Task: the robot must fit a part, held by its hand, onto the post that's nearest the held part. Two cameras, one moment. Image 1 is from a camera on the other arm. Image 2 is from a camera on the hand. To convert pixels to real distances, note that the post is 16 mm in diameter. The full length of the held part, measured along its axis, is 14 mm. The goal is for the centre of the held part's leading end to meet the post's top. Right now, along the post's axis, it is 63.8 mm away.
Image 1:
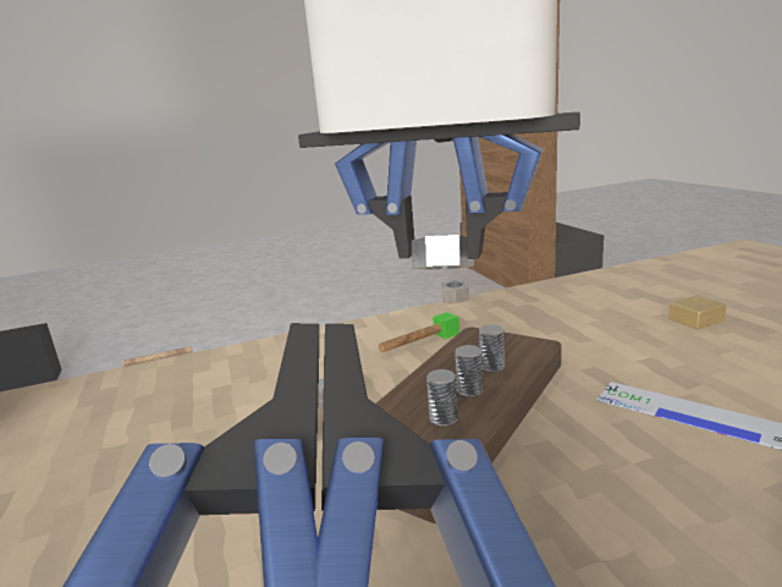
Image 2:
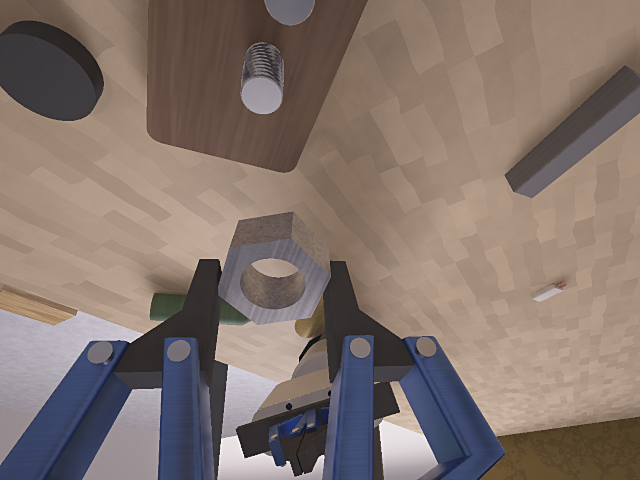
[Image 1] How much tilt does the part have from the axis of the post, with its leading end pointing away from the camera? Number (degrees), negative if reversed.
-21

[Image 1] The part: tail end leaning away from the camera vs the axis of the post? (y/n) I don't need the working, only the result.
Yes

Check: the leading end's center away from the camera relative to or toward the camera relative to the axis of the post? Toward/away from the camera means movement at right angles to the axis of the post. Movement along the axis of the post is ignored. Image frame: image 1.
Toward

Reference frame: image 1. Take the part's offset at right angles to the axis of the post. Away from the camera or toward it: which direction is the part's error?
Toward the camera.
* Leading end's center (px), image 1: (442, 267)
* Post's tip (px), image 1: (441, 375)
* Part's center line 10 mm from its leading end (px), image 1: (441, 246)
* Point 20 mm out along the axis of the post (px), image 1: (438, 341)
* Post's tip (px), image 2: (261, 96)
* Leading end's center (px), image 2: (277, 254)
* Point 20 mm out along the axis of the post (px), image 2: (259, 129)
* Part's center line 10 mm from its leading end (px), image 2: (274, 276)
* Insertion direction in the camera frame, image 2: [-0.06, -0.79, 0.60]
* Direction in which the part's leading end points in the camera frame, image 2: [-0.03, -0.53, 0.84]
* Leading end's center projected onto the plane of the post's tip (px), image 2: (279, 120)
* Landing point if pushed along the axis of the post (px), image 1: (449, 385)

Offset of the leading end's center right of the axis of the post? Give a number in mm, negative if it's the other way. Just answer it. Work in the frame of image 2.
6.9
